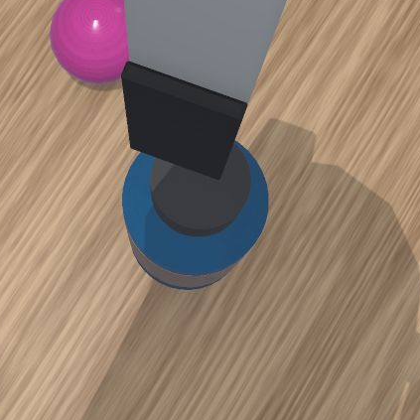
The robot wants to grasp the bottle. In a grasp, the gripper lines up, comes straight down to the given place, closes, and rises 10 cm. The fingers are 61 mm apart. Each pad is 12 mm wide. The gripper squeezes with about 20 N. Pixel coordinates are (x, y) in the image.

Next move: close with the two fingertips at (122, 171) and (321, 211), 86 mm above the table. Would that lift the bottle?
Yes
